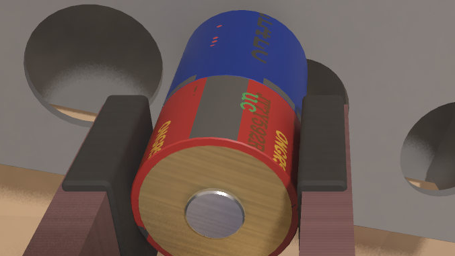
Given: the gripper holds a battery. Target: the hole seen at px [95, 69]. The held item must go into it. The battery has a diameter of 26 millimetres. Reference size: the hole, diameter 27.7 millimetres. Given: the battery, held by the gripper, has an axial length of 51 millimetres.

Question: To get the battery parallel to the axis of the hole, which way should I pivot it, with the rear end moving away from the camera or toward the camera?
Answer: toward

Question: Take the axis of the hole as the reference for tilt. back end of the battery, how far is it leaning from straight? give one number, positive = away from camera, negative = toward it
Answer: +1.6°

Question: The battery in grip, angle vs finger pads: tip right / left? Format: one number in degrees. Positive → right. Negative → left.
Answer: 0.0

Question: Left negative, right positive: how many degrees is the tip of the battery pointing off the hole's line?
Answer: 13.3°
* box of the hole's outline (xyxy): [23, 4, 162, 127]
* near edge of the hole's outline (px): (82, 4)
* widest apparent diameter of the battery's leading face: 125 px
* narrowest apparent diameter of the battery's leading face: 111 px
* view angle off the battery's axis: 26.2°
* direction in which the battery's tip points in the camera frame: [0.00, -0.58, 0.82]
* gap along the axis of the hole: 6 mm
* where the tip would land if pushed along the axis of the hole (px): (241, 57)
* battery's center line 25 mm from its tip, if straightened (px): (264, 123)
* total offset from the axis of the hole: 31 mm
